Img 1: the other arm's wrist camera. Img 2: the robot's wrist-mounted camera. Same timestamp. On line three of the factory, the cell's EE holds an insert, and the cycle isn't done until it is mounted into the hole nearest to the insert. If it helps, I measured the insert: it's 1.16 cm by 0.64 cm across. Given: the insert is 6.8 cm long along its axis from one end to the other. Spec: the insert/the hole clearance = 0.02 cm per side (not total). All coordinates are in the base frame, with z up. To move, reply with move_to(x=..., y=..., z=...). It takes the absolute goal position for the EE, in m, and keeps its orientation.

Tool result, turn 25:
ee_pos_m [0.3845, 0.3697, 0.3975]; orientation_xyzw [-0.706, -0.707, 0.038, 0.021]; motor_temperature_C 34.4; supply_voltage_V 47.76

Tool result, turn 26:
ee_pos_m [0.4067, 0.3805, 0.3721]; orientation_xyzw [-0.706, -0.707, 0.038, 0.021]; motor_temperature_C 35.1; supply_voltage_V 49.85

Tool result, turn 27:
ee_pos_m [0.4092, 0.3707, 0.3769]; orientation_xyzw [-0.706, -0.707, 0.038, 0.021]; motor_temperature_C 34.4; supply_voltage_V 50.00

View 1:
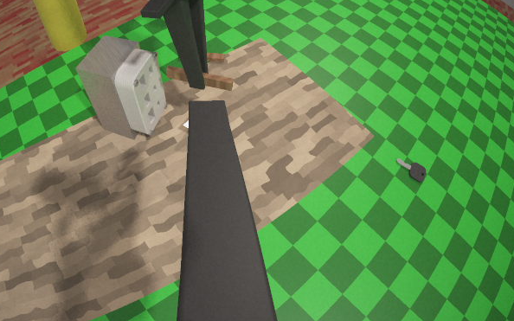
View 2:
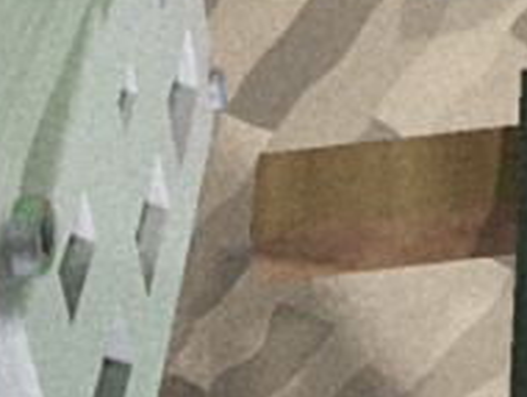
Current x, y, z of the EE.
[0.4092, 0.3707, 0.3769]
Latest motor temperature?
34.4 C
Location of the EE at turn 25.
[0.3845, 0.3697, 0.3975]
